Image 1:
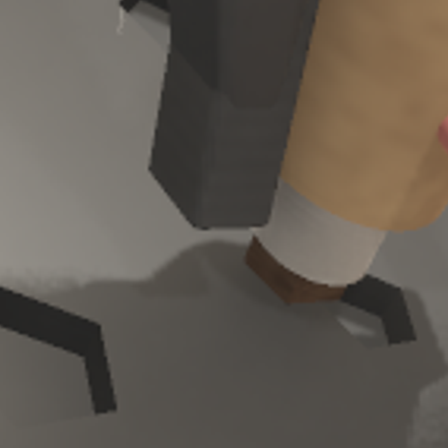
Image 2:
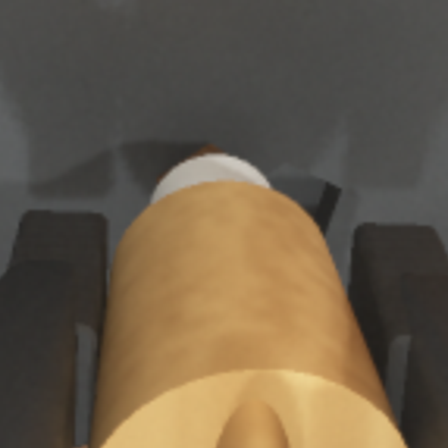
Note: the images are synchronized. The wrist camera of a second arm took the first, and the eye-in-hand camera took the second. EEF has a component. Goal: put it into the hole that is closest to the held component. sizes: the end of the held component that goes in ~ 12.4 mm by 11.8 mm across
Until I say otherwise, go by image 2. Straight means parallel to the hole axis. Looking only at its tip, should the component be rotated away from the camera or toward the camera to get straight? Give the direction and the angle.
Toward the camera, 5.4°
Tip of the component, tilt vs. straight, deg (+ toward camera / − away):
-5.4°
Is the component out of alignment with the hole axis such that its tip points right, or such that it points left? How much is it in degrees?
right, 0.6°
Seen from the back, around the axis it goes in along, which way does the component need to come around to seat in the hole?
Counterclockwise
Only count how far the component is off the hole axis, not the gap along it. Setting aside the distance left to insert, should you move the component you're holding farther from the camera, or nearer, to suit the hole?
Farther
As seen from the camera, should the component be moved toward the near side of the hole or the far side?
far
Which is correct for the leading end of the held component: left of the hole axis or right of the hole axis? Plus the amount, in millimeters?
left, 9 mm
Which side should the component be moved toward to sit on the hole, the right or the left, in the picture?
right
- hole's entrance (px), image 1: [369, 307]
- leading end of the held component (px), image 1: [293, 272]
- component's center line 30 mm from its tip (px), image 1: [388, 69]
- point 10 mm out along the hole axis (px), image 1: [405, 254]
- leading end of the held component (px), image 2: [209, 188]
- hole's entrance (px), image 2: [287, 209]
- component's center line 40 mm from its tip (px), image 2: [237, 411]
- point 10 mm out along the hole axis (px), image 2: [299, 262]
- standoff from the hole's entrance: 1 mm
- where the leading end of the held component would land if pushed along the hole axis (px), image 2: [208, 181]
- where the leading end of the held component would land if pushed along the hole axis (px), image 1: [288, 279]
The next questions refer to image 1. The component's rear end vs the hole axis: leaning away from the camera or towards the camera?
away
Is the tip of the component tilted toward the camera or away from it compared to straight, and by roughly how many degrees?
Toward the camera, 2.2°
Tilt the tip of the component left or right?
Left
